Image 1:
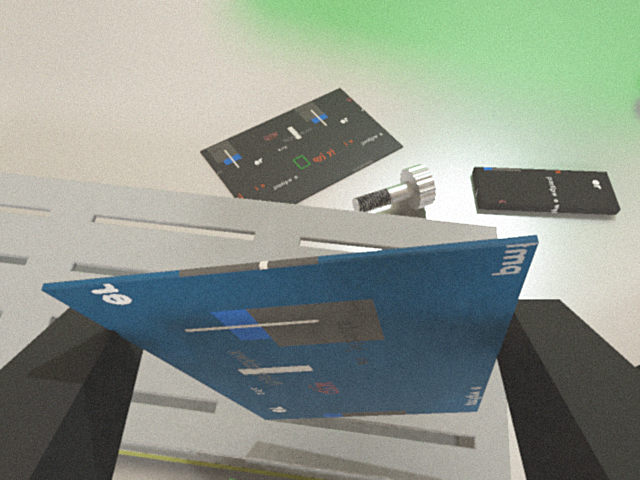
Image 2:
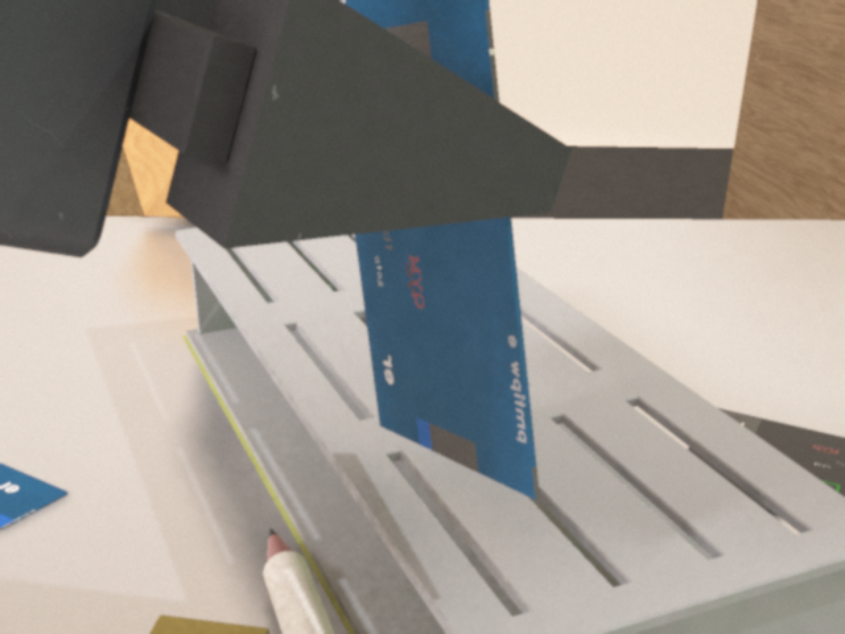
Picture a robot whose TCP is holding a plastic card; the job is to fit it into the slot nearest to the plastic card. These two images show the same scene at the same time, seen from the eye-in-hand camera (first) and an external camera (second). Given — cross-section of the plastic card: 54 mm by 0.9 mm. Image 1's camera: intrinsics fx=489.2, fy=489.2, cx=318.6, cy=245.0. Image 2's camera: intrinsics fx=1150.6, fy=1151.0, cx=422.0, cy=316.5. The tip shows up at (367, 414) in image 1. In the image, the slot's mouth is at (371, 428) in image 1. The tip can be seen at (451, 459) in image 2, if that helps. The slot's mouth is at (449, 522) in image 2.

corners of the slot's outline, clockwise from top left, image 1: (271, 409), (474, 436), (475, 448), (269, 420)
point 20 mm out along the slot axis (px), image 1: (379, 415)
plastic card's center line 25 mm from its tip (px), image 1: (352, 392)
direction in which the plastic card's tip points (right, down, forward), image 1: [0.21, 0.48, 0.85]
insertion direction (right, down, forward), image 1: [0.00, 0.48, 0.88]
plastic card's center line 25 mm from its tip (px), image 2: (435, 323)
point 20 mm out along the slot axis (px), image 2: (448, 425)
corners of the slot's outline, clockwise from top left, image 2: (385, 453), (400, 450), (529, 610), (512, 615)
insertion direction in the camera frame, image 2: [0.02, 0.92, 0.39]
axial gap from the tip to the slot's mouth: 11.7 mm
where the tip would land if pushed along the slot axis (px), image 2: (451, 515)
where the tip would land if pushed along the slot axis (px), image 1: (363, 422)
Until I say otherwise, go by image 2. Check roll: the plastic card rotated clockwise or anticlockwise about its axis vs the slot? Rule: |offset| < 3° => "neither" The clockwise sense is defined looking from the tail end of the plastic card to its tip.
anticlockwise
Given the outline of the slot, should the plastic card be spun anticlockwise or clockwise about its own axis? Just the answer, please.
clockwise
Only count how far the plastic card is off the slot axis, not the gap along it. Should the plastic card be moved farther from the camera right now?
No
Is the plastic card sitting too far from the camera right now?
Yes
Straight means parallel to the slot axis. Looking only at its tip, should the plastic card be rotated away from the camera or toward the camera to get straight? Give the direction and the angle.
Away from the camera, 10°
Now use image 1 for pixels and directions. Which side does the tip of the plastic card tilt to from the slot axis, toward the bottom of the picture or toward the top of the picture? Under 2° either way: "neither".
neither
